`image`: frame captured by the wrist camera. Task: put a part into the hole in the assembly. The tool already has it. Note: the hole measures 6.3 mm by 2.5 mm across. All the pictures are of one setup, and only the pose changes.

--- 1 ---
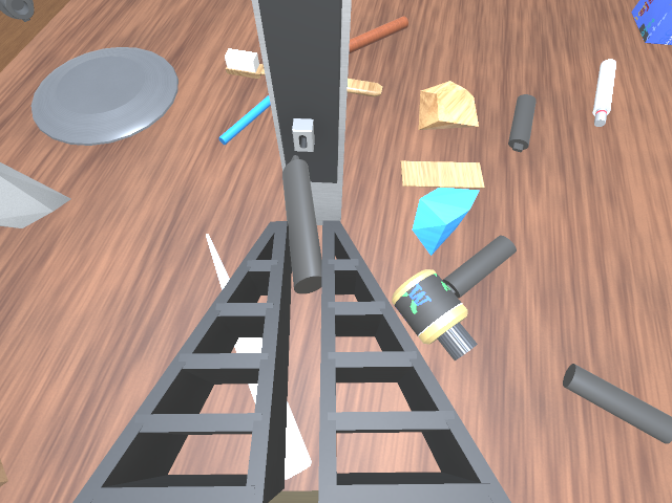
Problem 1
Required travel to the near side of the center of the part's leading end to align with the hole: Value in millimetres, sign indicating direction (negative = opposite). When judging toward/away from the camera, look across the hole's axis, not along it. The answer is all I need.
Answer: -2.3
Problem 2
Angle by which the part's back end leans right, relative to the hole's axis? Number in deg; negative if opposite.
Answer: 11
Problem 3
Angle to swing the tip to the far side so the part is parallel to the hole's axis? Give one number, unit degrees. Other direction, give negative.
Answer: -4
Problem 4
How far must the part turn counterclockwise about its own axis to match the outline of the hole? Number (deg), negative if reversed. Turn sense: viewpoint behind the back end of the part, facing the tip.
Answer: 25

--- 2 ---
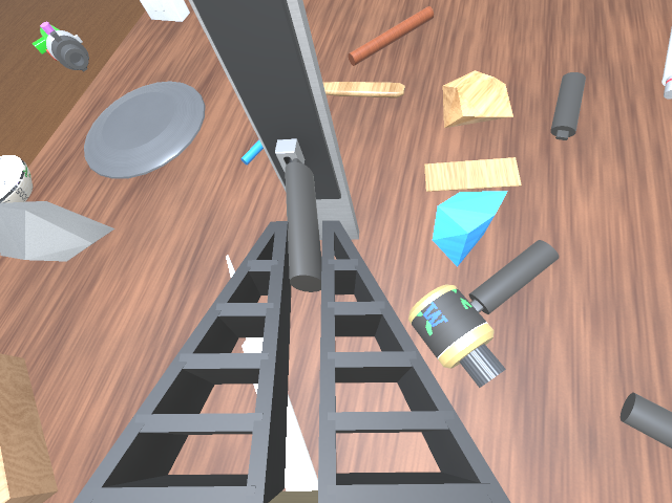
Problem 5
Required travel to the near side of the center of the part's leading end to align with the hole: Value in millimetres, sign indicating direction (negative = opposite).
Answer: -1.8
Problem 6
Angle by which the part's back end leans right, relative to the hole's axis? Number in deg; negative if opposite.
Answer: 10
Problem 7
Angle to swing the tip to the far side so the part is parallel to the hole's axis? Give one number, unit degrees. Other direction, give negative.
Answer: -8
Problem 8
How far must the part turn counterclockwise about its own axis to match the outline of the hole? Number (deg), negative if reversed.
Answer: -22

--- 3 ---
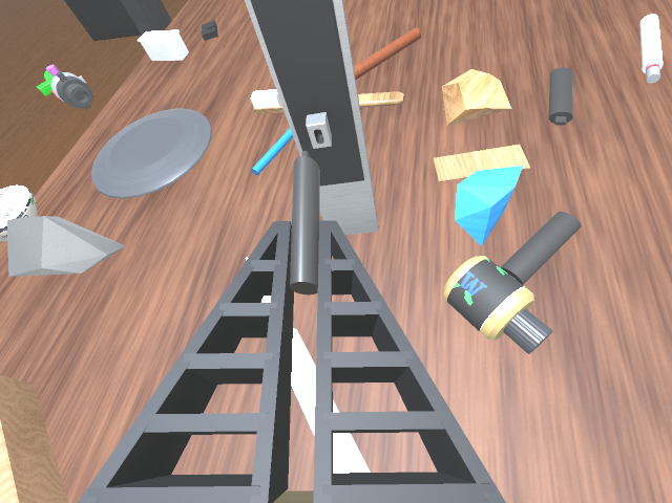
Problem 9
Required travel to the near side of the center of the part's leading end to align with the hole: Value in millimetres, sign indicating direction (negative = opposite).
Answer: -1.0
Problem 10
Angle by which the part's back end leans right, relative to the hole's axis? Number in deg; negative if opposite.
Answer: 3
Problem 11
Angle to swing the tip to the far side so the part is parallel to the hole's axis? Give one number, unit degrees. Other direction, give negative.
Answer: 9
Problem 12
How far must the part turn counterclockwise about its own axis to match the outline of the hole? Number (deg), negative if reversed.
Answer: -2

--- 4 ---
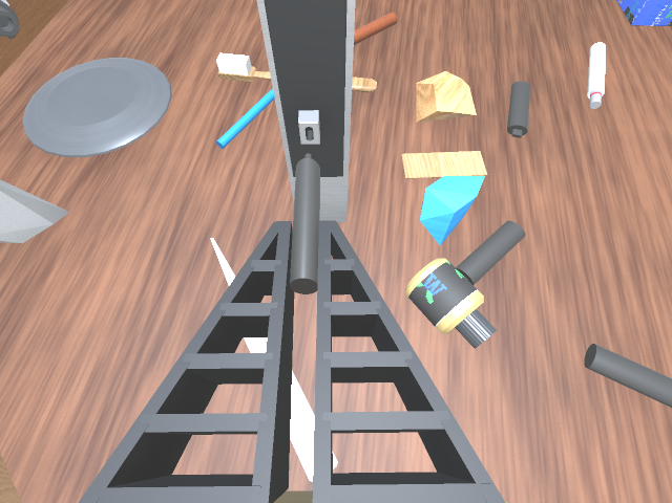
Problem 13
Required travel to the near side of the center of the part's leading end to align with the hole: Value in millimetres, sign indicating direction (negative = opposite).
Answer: 0.0
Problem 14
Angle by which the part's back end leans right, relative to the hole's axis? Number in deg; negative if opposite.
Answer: 0
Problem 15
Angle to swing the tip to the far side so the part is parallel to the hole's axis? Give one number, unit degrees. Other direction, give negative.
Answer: 0
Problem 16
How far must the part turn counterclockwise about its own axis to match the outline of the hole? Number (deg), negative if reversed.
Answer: 0

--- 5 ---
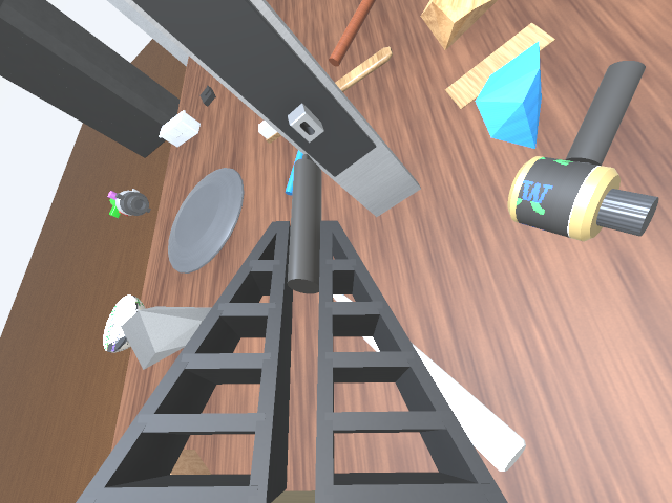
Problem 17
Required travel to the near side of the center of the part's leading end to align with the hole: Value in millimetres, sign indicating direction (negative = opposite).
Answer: 3.6
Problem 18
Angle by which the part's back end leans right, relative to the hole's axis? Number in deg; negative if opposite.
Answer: -13
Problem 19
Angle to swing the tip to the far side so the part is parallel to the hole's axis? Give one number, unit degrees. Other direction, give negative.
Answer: 6
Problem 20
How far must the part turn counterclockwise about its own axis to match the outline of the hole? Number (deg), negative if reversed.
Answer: 8

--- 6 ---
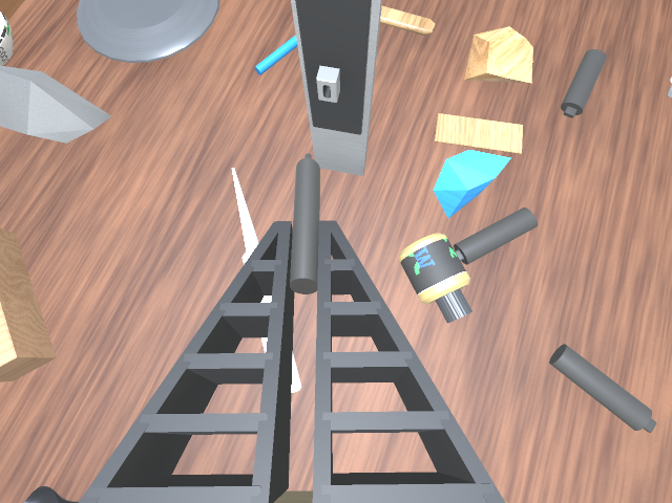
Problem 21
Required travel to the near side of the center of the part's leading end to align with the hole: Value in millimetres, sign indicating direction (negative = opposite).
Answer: 2.0
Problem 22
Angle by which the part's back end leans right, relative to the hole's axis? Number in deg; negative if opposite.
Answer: 10
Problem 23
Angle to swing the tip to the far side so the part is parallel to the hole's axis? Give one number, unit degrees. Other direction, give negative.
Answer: -14
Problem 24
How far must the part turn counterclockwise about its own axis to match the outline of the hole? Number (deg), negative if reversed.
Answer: 0

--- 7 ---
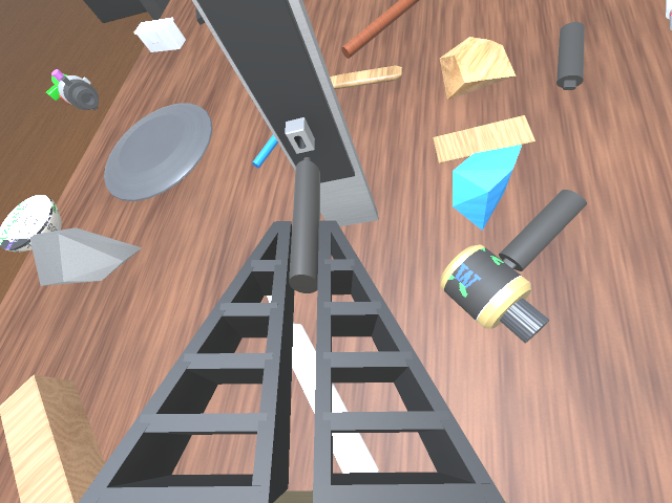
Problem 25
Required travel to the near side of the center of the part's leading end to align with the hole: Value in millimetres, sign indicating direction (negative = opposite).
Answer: 0.3
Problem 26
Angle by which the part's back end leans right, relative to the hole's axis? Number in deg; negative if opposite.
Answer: 0
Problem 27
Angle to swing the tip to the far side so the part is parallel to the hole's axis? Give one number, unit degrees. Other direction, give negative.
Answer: -4
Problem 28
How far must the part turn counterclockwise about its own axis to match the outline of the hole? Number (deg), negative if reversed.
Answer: 7

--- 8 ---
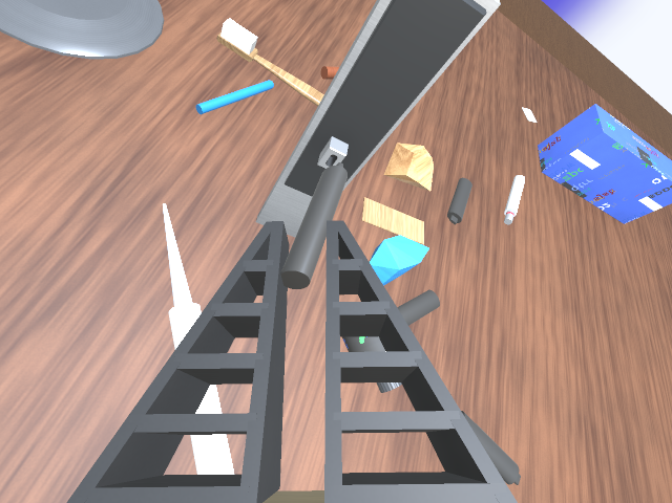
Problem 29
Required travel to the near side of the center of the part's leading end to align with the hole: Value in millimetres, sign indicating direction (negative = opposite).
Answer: -5.6
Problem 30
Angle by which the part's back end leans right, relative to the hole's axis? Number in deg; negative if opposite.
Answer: -7
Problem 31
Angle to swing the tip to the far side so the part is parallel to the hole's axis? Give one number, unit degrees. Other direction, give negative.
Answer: -2
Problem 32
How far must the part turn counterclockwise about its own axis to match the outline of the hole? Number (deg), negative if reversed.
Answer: 5
